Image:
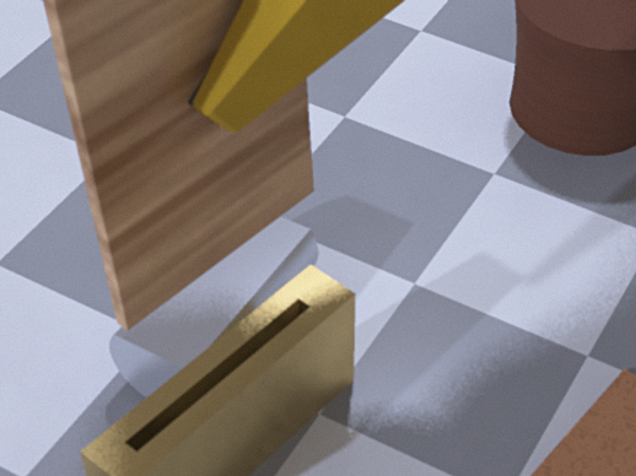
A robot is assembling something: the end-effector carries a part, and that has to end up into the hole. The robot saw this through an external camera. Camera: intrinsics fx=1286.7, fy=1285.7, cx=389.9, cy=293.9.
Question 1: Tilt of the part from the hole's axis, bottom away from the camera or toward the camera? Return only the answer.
Toward
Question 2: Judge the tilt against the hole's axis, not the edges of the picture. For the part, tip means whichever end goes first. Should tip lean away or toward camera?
away
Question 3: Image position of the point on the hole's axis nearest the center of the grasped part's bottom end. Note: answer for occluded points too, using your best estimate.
(212, 273)
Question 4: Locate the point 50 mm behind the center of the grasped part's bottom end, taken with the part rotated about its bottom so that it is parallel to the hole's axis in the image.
(205, 84)
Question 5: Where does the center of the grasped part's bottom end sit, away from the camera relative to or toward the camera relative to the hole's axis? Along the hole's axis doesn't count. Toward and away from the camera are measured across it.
Away
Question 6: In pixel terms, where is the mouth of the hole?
(222, 371)
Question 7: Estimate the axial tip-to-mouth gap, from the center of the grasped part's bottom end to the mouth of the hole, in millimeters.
36 mm
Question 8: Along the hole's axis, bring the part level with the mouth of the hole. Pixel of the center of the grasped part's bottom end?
(229, 352)
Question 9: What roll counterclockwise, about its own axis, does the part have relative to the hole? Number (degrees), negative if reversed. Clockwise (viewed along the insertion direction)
0
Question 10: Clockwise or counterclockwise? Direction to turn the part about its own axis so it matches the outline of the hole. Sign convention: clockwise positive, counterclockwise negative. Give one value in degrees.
0
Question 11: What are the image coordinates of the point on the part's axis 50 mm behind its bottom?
(196, 78)
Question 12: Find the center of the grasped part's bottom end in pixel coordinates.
(220, 254)
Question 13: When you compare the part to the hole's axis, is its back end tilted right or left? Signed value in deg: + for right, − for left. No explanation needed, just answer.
-2
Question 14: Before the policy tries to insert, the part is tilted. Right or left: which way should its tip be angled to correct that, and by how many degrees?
Left, 2 degrees
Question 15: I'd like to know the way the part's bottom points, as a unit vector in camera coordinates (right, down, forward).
[0.01, 0.70, 0.71]
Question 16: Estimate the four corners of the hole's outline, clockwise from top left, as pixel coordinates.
(124, 442), (298, 298), (310, 306), (136, 452)
